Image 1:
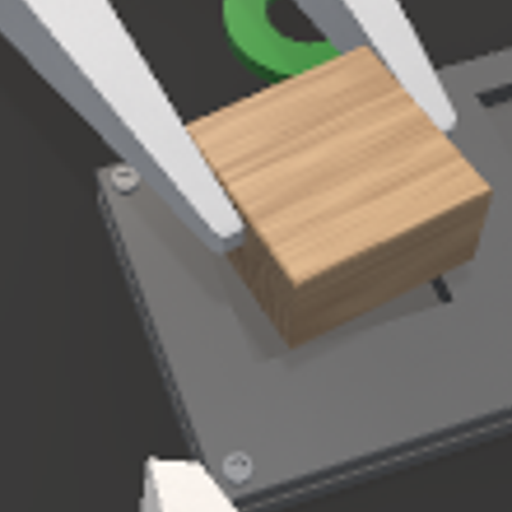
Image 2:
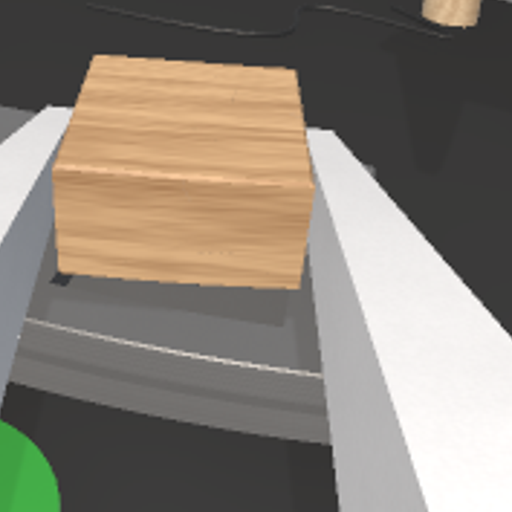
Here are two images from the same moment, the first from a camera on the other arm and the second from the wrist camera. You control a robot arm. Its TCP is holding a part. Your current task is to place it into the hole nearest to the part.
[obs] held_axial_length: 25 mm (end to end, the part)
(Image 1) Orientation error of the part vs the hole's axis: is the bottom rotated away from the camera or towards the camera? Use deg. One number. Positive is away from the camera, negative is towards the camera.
-4
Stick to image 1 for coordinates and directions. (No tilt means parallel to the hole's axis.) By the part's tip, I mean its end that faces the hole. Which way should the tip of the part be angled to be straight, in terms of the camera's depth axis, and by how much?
Away from the camera, 4°
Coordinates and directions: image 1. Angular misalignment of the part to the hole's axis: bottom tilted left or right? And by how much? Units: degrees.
3° right
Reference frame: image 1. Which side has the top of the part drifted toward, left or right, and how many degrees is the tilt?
Left, 3°
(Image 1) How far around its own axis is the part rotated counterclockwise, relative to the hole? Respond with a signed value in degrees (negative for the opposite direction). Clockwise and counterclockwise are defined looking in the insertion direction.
10
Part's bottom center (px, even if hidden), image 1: (325, 228)
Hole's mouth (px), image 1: (315, 243)
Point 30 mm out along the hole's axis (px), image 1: (329, 169)
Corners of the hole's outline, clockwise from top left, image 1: (183, 189), (370, 134), (454, 300), (255, 364)
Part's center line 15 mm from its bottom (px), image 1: (330, 185)
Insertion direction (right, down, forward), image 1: [0.03, 0.47, 0.88]
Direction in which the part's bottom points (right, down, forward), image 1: [0.05, 0.54, 0.84]
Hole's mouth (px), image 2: (188, 242)
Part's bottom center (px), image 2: (184, 213)
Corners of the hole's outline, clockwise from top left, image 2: (116, 175), (302, 206), (283, 327), (49, 283)
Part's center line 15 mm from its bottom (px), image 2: (187, 153)
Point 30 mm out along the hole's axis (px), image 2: (197, 114)
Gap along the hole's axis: 7 mm
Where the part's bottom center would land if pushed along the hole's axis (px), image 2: (182, 240)
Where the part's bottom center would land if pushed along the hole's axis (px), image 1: (322, 243)
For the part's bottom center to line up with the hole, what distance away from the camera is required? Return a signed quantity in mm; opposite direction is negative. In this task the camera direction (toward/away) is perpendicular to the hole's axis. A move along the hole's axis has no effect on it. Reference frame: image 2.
-1
